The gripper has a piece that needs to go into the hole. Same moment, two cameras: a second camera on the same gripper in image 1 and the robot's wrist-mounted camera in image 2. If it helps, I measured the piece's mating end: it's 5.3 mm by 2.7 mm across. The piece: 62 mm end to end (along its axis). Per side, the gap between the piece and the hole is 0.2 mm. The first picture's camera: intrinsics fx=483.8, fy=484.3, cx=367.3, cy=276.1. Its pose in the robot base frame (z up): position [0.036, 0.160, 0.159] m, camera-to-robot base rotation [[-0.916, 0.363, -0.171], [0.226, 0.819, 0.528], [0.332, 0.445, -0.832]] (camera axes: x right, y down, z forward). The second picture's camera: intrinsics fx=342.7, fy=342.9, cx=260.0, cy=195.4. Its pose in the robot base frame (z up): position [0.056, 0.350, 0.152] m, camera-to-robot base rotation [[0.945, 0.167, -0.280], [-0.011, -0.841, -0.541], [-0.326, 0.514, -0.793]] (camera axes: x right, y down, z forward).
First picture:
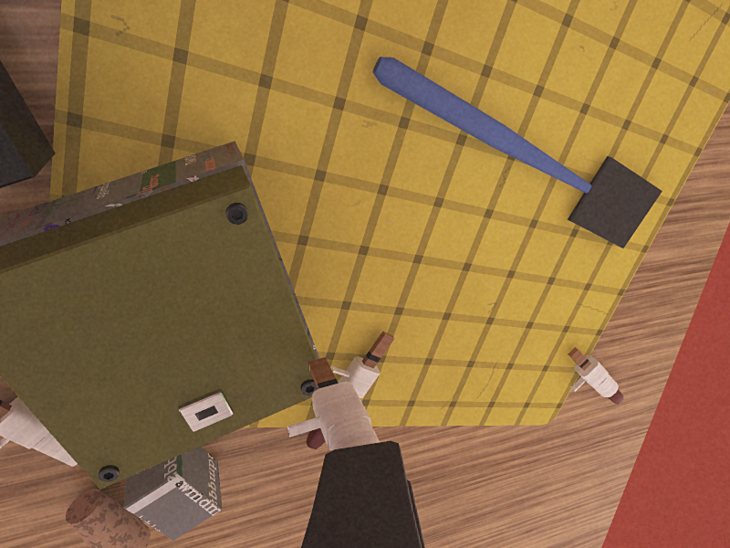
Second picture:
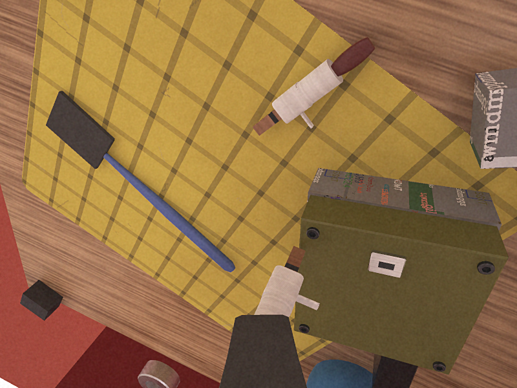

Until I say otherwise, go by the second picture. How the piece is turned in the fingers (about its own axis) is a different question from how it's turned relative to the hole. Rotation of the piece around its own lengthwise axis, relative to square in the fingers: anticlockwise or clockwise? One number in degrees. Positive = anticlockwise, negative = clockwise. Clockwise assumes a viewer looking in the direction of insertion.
-11.9
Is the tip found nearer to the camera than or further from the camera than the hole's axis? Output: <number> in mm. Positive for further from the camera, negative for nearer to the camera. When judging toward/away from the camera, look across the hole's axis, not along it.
+2.9
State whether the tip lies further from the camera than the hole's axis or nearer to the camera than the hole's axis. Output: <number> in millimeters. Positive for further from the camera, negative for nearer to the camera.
+2.9
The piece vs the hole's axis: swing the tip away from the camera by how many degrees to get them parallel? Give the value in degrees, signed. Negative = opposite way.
-0.2
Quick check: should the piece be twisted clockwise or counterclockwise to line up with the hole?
counterclockwise
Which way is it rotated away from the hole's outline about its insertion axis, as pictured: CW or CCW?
CW
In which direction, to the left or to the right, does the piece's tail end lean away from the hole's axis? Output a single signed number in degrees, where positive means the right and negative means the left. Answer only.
-1.4
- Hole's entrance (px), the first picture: (206, 413)
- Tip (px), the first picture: (317, 362)
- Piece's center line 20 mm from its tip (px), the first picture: (337, 406)
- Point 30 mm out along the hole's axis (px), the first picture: (213, 499)
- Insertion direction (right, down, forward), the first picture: [-0.33, -0.45, 0.83]
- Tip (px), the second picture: (298, 250)
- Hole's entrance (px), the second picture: (386, 265)
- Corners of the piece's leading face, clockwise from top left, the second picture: (293, 245), (305, 250), (304, 254), (292, 250)
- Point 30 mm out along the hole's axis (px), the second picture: (383, 329)
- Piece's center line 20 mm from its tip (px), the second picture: (284, 284)
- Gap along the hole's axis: 0.2 mm
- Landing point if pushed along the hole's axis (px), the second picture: (299, 250)
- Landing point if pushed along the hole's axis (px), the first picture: (316, 362)
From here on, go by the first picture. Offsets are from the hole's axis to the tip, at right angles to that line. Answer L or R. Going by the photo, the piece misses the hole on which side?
R
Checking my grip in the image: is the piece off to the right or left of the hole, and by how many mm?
Right, 33.9 mm
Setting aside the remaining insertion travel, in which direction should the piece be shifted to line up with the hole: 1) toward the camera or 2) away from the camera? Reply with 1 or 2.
2
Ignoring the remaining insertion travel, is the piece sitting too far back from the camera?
No.
